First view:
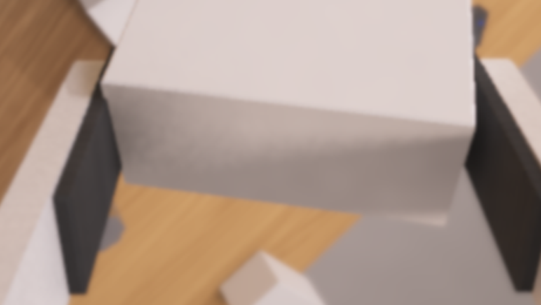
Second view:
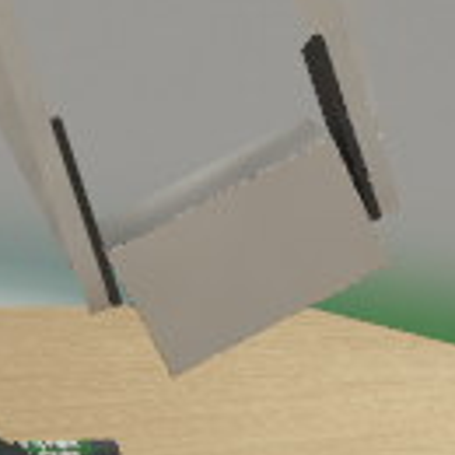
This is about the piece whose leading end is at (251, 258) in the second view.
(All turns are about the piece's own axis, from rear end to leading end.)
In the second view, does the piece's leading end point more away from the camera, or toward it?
Toward
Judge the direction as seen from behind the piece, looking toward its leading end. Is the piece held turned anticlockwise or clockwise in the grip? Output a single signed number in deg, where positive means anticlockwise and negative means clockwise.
-10
